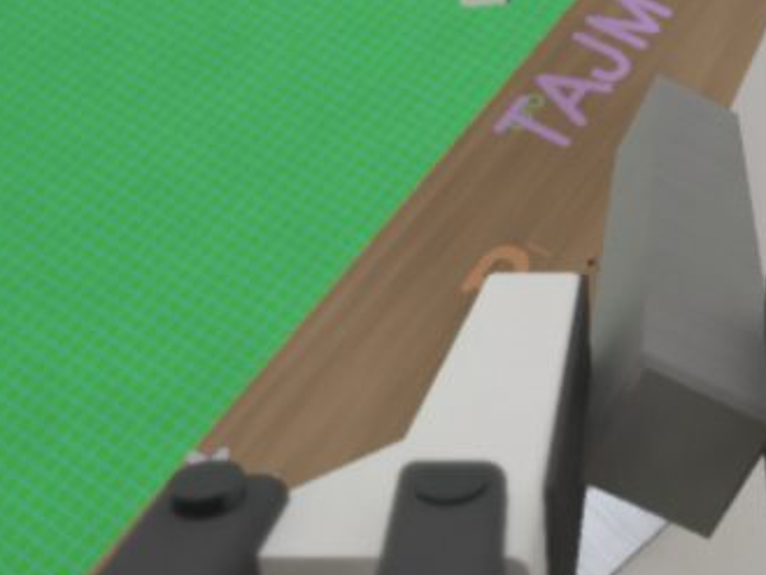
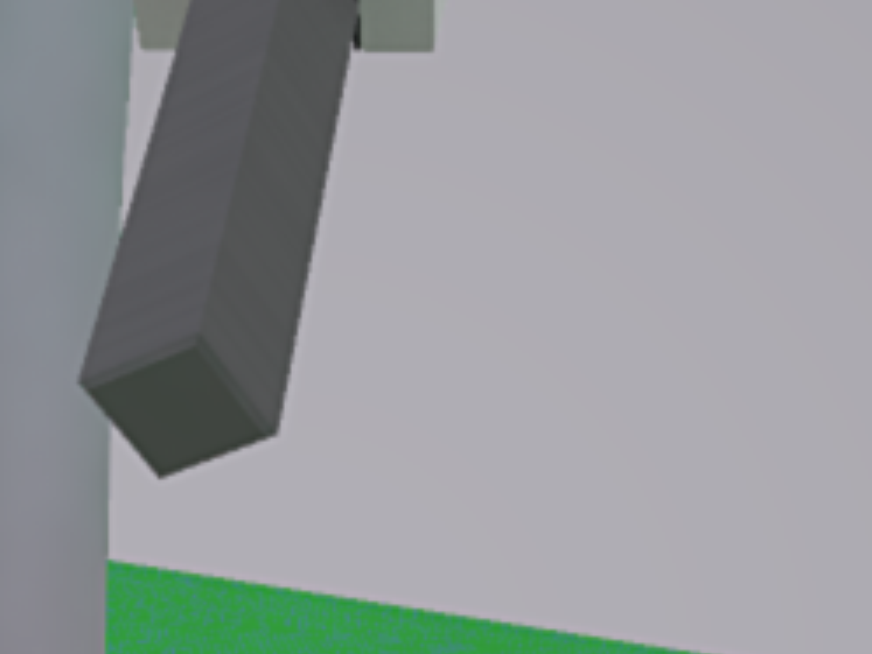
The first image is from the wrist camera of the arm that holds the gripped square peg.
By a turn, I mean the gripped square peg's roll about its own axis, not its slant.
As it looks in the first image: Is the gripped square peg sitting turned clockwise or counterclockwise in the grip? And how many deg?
clockwise, 27.8°

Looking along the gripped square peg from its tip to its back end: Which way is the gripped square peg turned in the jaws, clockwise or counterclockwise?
counterclockwise

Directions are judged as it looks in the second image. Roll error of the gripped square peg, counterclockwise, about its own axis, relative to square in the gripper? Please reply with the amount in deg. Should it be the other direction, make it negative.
27.8
